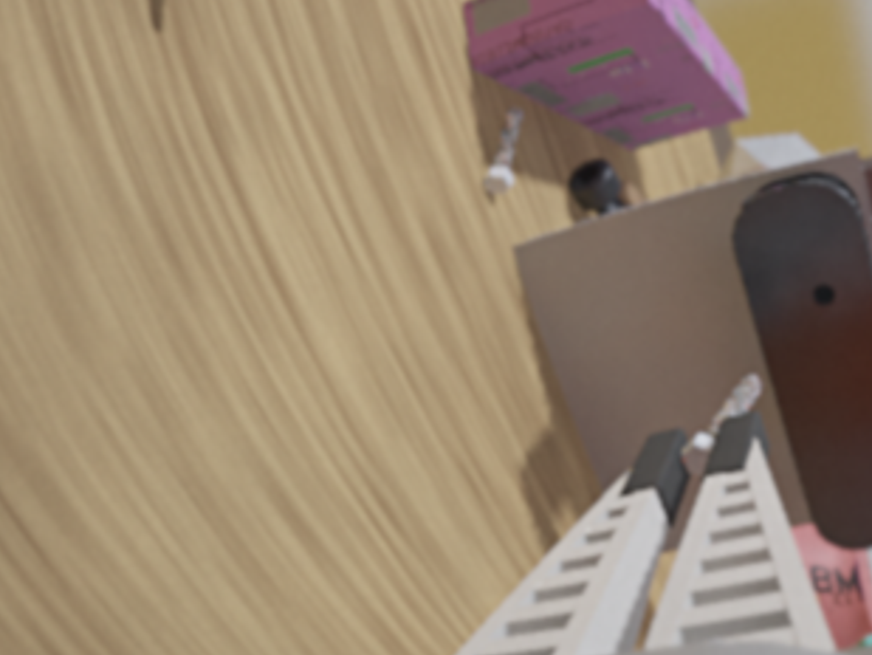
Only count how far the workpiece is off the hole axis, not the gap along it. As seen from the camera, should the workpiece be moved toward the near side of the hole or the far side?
near

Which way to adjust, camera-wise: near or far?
Near.

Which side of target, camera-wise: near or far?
Far.

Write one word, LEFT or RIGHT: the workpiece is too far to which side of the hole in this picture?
LEFT

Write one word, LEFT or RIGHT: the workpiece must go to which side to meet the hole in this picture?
RIGHT

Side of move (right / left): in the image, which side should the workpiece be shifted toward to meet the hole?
Right

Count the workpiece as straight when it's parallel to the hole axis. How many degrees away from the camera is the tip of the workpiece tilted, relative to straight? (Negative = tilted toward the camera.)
-6°

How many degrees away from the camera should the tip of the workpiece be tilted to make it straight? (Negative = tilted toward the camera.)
6°

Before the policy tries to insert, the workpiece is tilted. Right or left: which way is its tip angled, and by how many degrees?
Right, 9 degrees
